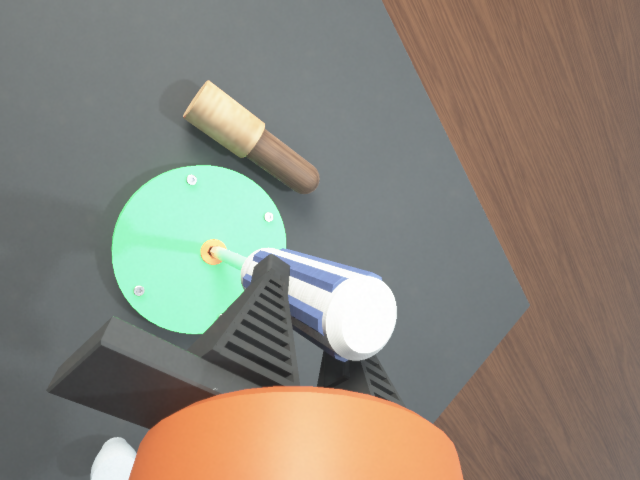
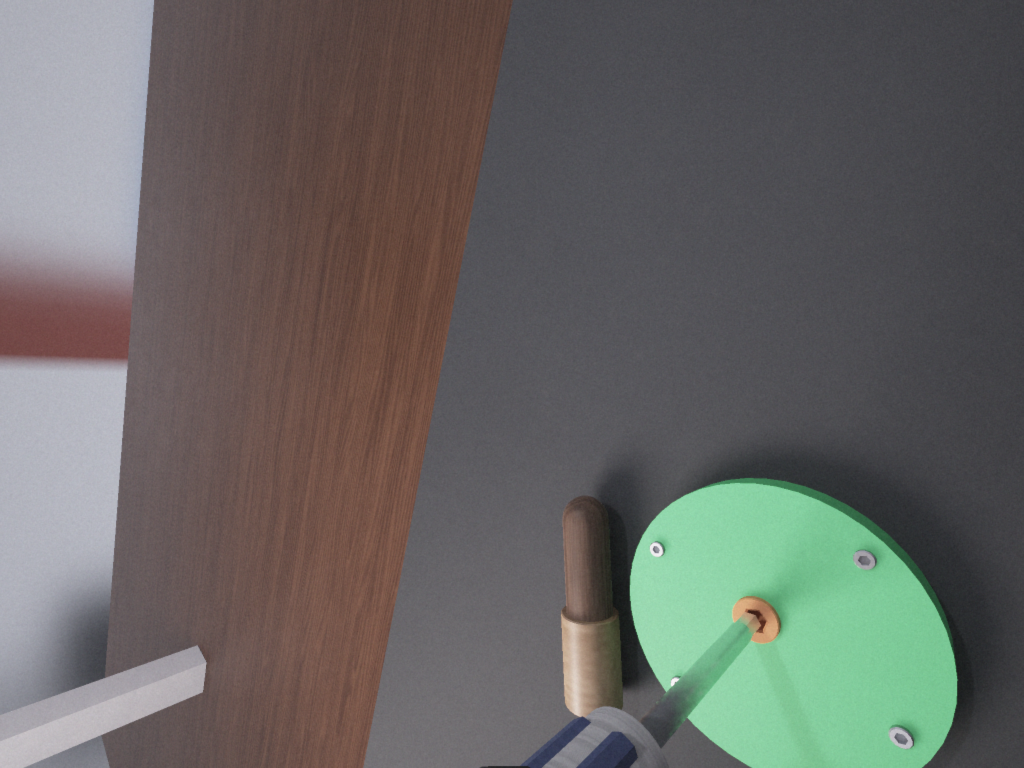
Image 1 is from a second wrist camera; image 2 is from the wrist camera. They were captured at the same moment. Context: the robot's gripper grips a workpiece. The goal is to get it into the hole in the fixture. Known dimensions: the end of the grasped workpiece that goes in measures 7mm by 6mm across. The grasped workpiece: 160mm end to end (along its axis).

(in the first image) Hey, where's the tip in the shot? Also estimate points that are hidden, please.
[215, 251]
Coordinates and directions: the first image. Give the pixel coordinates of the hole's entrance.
[214, 252]
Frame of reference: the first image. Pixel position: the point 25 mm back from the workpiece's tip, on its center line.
[227, 256]
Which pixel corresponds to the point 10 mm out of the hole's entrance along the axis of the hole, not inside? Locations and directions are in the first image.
[218, 255]
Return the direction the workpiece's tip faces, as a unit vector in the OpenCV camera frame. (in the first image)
[-0.48, -0.09, 0.87]
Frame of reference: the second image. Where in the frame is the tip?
[750, 621]
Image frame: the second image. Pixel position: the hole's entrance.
[754, 620]
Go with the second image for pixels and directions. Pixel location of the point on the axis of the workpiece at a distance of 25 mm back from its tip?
[724, 651]
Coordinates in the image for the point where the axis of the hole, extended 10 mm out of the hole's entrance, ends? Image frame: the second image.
[746, 631]
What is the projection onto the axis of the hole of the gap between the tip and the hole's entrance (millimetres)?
1.4
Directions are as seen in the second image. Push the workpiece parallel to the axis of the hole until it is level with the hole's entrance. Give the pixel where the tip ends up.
[751, 620]
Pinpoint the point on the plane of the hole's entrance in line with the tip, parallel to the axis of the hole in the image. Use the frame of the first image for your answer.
[215, 250]
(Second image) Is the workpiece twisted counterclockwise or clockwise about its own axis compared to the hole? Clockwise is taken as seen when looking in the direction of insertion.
Clockwise
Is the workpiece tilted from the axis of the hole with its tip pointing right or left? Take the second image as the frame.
Right
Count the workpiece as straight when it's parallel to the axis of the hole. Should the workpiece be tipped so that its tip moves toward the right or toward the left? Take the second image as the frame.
Its tip should move toward the left.
